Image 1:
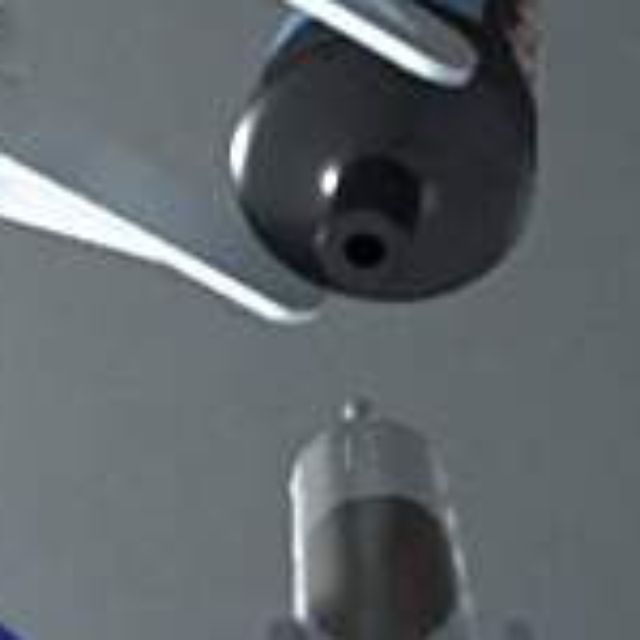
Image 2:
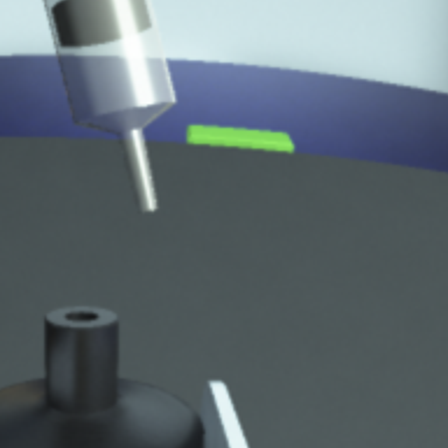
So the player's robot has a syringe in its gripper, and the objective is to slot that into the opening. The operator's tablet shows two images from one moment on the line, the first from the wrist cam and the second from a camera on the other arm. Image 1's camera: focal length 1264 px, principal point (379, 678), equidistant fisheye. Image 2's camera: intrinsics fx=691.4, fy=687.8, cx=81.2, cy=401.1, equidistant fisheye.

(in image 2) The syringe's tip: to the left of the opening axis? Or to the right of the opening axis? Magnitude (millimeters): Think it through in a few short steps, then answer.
Tip at (147, 210), opening at (81, 316)
Gap along the axis ≈ 15.5 mm
Pushed straight in, it lands at (144, 304)
Its miss has a component of 63.1 px right
Scale that way ≈ 6.38 px/mm
Offset = 63.1 / 6.38 = 9.9 mm
Answer: Right, 9.9 mm

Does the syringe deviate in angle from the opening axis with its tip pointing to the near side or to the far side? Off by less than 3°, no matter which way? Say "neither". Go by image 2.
Near side

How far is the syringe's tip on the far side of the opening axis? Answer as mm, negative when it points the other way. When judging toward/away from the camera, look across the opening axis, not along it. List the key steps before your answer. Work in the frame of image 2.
Image 2: tip at (147, 210), opening at (81, 316)
Image 1: tip at (359, 410), opening at (364, 250)
Let g be the gap along the axis, d the offset away from image 2's camera, and s the offset to the right in image 2
s ≈ 9.9 mm
In image 2 it looks 16.8 mm out along the axis: 0.96 g + 0.29 d - 0.01 s = 16.8
In image 1 it looks 3.7 mm across the axis (right is positive): 0.95 d - 0.32 s = 3.7
Solving: g = 15.4 mm, d = 7.2 mm
Answer: +7.2

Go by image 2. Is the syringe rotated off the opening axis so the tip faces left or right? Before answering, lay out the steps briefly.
Tip at (147, 210)
30 mm back along its center line: (103, 27)
If it were straight, that would be at (150, 20)
The difference has a component of 46.2 px left
At about 6.61 px/mm, that's 46.2 / 6.61 = 7.0 mm
Its back end leans asin(7.0 / 30) = 13° that way, so its tip points right
Answer: Right

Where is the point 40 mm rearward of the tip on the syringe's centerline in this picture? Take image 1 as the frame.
(386, 629)

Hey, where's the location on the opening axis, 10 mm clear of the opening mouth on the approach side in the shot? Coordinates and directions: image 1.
(353, 296)

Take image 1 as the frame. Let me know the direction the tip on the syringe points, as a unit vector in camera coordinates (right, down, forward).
[-0.07, -0.67, 0.74]

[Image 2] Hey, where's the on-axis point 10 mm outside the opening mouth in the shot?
(81, 252)

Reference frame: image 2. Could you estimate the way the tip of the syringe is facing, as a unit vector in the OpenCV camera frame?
[0.23, 0.92, 0.32]

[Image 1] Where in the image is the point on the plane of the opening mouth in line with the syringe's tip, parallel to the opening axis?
(375, 333)

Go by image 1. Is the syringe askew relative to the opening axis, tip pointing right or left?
Left

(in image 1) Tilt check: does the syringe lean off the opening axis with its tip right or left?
Left

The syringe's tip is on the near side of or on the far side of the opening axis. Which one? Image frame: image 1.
Far side

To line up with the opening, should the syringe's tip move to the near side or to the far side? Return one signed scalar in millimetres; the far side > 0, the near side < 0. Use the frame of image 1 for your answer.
-11.8
